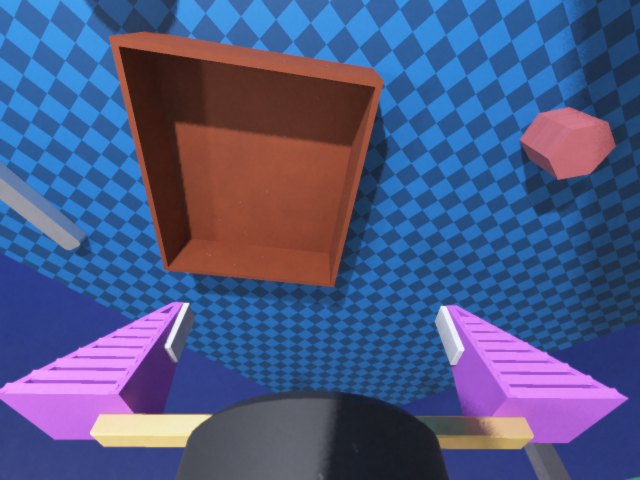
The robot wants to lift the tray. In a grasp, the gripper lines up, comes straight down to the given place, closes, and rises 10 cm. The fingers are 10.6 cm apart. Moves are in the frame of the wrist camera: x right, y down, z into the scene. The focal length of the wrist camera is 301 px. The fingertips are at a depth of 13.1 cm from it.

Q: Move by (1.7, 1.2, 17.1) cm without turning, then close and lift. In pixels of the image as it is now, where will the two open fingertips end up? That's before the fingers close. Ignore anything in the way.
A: (282, 282) and (387, 283)

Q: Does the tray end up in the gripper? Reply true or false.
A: false

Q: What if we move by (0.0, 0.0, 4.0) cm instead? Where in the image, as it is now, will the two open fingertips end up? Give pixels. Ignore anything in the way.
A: (222, 293) and (409, 296)

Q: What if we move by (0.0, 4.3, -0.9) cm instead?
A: (183, 421) and (445, 423)

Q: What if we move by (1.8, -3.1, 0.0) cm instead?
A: (233, 237) and (477, 241)
